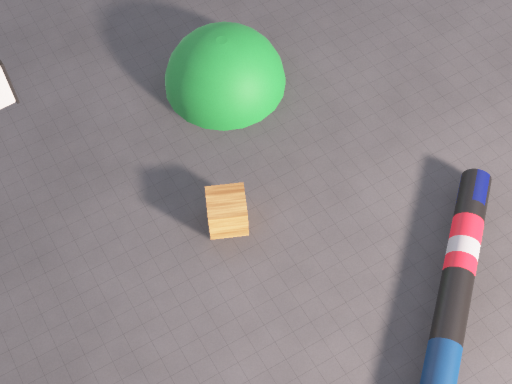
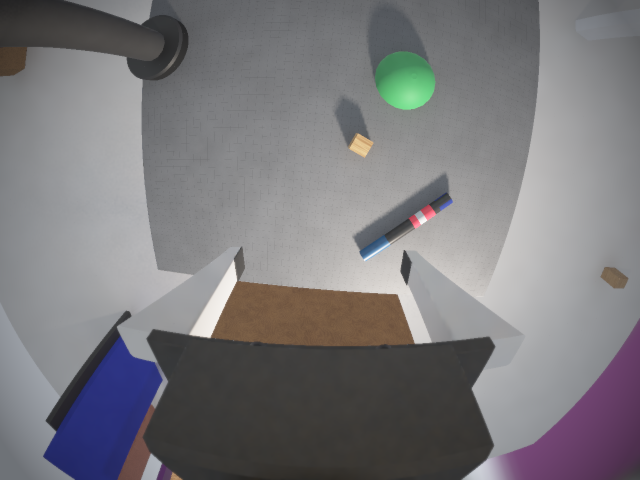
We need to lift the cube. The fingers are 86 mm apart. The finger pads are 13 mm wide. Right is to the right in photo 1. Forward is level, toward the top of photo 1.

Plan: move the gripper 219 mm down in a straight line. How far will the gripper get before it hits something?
About 204 mm
